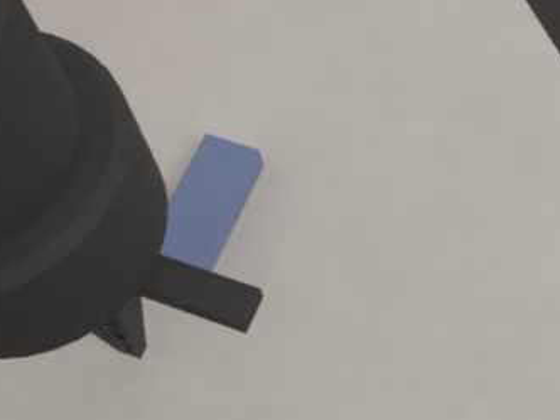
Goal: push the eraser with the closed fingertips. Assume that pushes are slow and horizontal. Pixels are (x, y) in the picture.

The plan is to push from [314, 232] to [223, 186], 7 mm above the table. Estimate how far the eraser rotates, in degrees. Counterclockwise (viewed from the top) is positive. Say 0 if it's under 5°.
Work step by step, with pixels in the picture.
In the picture, it goes mostly left.
The center of mass is at [203, 211].
The push's line passes above the center of mass.
Pushing left, above the center of mass, turns it counterclockwise.
Answer: 23
